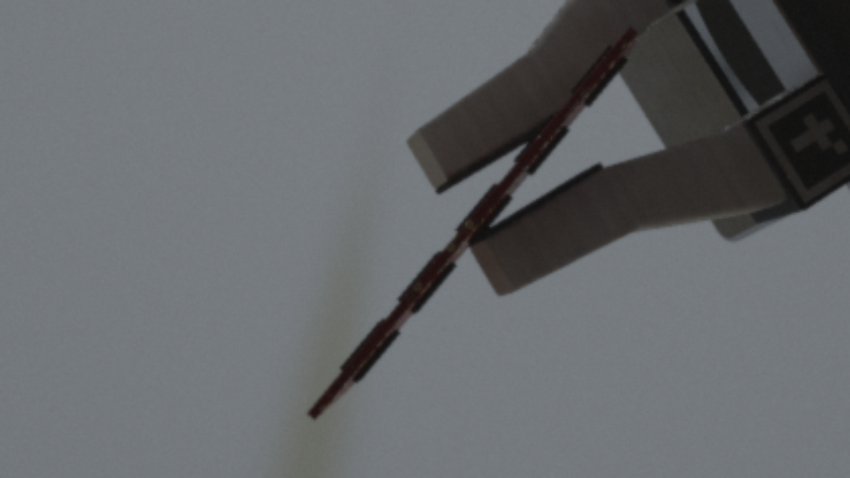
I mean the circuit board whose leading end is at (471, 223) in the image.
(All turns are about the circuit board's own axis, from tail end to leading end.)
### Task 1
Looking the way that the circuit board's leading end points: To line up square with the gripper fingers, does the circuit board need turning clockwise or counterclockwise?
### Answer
counterclockwise
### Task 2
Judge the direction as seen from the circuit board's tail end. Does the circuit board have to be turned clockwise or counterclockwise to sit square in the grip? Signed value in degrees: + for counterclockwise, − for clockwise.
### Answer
19.0
